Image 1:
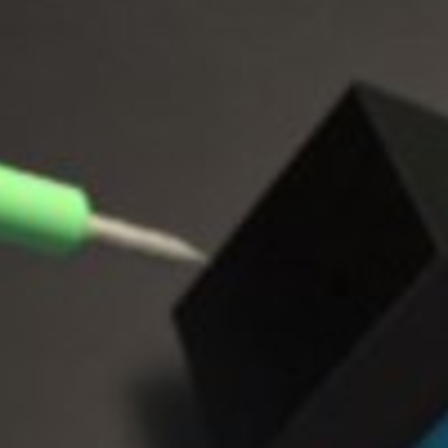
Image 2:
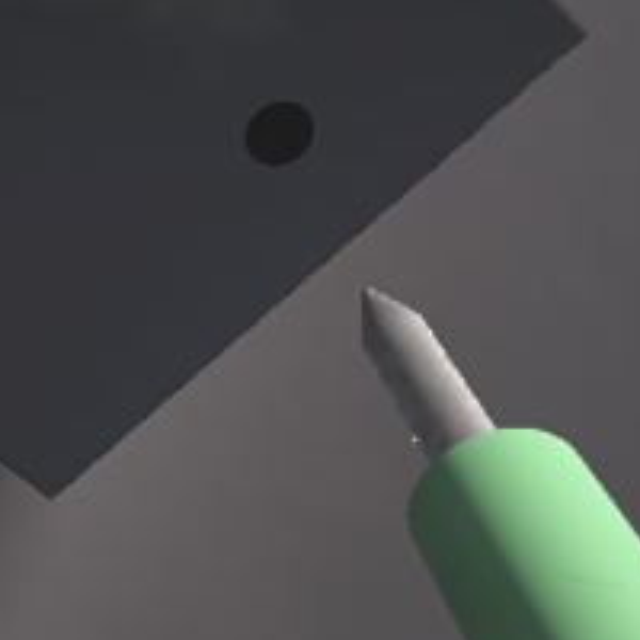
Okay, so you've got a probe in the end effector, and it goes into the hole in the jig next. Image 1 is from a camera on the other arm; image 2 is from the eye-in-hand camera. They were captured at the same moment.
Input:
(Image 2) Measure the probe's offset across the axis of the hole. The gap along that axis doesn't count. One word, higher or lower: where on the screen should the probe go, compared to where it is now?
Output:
higher
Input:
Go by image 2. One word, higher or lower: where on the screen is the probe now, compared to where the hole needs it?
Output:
lower
